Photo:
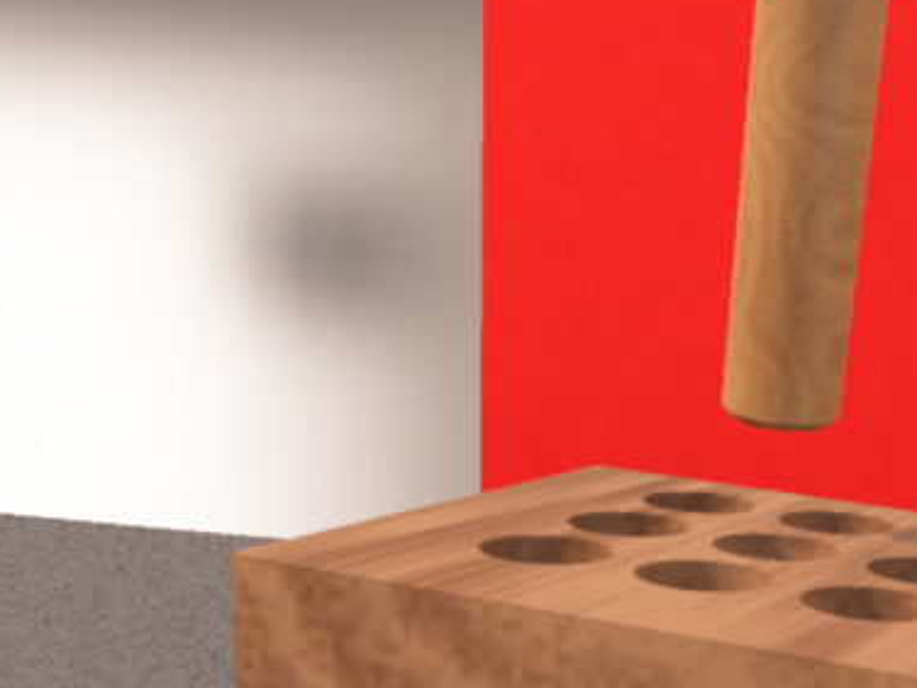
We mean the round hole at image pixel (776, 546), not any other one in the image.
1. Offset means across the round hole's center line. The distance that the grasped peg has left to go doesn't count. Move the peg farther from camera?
No
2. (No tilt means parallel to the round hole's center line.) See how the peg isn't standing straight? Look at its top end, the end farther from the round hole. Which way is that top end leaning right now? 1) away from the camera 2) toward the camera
2
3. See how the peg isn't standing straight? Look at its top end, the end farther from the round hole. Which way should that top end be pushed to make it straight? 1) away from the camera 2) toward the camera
1
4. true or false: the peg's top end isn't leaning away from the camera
true
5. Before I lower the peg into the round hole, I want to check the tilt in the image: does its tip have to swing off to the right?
Yes
